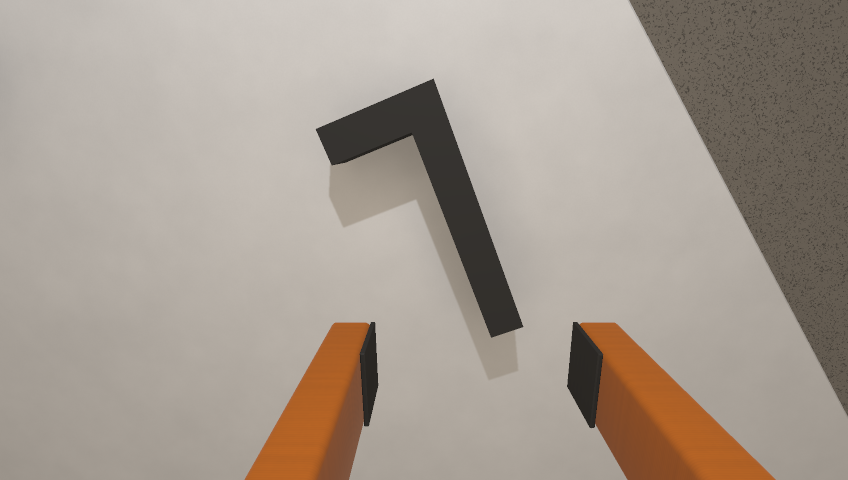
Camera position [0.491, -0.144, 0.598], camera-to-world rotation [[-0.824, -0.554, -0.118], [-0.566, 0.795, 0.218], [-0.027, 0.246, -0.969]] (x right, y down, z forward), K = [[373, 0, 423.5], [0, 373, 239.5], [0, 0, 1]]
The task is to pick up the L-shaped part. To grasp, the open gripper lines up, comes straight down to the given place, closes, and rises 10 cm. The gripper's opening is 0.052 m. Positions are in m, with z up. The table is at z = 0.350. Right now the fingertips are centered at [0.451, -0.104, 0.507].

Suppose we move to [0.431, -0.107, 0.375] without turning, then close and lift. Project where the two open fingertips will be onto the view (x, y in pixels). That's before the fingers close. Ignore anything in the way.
[438, 252] and [522, 251]

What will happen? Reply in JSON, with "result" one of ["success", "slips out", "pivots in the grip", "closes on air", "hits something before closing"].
{"result": "success"}

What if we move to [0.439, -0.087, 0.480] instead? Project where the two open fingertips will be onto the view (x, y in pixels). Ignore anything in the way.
[389, 365] and [536, 365]

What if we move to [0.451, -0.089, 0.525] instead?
[330, 442] and [554, 445]

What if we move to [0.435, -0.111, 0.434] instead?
[436, 276] and [549, 276]

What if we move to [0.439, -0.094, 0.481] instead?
[400, 351] and [550, 352]
